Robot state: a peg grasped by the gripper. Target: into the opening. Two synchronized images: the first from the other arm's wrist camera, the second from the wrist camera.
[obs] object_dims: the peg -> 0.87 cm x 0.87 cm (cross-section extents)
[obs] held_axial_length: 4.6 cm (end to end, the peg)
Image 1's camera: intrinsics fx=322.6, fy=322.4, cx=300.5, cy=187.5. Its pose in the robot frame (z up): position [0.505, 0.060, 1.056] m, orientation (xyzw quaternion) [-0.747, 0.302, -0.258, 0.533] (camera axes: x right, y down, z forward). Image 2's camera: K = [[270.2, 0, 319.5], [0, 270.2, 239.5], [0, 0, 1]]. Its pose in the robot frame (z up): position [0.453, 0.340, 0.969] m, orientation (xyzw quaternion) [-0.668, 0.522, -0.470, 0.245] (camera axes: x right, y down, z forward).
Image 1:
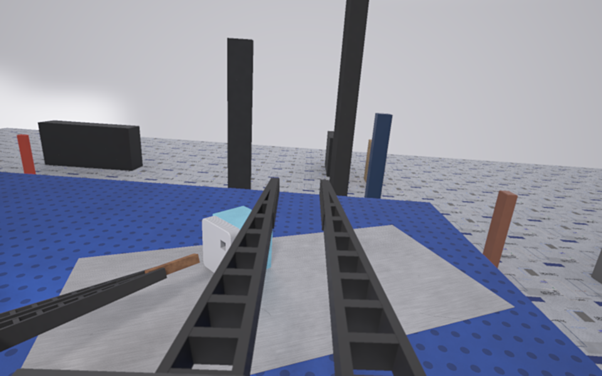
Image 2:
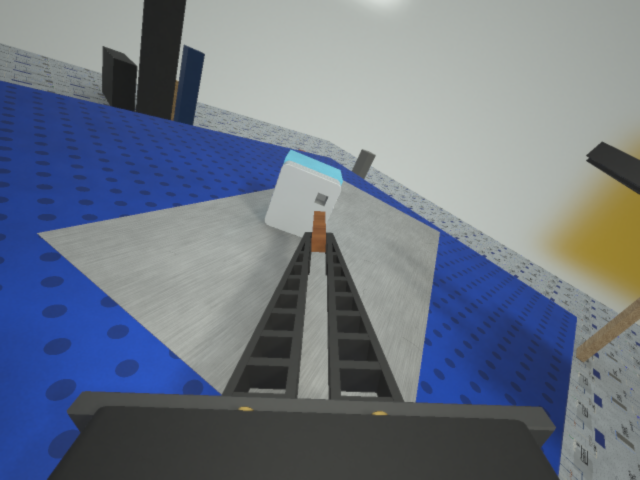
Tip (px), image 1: (196, 258)
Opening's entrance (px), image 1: (222, 245)
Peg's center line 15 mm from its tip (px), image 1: (182, 263)
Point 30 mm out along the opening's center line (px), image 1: (195, 255)
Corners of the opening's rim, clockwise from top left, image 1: (220, 239), (225, 242), (225, 251), (220, 247)
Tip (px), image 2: (319, 216)
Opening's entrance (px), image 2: (321, 199)
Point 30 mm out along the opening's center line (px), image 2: (320, 212)
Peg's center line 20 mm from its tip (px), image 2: (319, 227)
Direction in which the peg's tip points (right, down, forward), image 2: [0.01, -0.47, 0.88]
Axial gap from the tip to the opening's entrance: 29.3 mm
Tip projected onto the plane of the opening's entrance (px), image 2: (320, 203)
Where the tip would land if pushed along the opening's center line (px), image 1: (223, 248)
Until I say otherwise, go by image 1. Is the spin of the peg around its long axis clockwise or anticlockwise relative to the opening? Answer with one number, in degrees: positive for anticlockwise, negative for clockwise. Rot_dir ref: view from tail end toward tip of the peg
20
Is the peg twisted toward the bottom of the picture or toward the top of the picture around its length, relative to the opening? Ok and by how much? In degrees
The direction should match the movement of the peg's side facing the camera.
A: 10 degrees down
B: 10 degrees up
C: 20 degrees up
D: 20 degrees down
C
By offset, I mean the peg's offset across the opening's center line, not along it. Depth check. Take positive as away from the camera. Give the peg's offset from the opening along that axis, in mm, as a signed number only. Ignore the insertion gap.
+1.6
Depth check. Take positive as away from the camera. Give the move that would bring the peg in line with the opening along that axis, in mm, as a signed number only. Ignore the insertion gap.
-1.6
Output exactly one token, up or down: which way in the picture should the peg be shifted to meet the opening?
up
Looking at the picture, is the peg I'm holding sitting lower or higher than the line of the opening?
lower
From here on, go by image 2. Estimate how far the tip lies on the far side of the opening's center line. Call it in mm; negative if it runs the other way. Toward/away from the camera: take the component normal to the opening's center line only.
3.2
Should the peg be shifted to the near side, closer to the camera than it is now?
Yes
